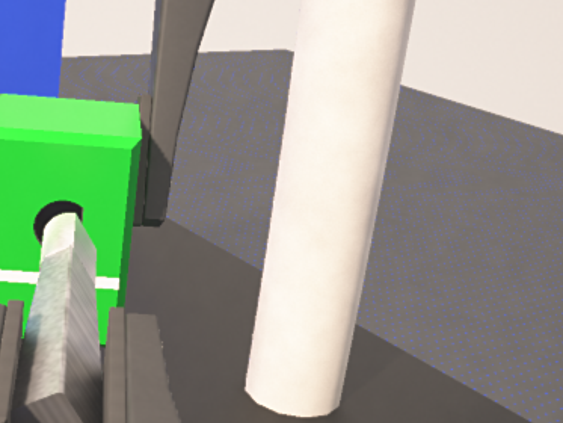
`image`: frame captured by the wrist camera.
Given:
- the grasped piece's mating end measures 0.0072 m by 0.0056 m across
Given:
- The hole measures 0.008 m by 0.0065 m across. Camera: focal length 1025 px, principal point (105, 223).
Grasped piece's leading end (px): (71, 236)
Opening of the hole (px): (63, 227)
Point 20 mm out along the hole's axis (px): (57, 296)
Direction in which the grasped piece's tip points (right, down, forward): [0.01, -0.49, 0.87]

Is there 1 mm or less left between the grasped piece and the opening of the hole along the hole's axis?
No
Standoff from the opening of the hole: 13.5 mm
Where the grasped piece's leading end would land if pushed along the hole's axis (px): (74, 194)
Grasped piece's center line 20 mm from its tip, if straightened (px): (66, 314)

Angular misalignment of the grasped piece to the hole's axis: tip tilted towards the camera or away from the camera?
Towards

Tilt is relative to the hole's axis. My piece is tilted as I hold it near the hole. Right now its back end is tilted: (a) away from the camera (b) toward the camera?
a

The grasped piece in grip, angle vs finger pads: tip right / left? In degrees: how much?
0 degrees

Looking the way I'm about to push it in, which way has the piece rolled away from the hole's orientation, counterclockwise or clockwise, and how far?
Counterclockwise, 31°.

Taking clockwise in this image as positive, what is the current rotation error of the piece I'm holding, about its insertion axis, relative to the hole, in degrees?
-31°

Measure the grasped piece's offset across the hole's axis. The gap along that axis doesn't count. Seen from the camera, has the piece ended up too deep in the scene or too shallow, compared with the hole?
Too shallow

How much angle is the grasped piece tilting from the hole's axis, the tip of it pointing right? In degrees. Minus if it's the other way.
0
